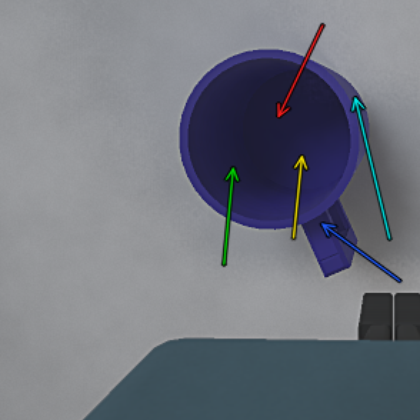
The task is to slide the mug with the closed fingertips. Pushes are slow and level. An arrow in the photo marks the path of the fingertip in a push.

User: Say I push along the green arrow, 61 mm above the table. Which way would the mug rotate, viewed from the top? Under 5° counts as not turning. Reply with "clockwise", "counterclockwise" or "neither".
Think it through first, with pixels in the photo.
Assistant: The push goes from (224, 264) to (233, 168).
In the photo, it goes mostly up.
The center of mass is at (296, 144). Projected to the push's height, it's at (283, 150).
The push's line passes left of the center of mass.
Pushing up, left of the center of mass, turns it clockwise.
Answer: clockwise
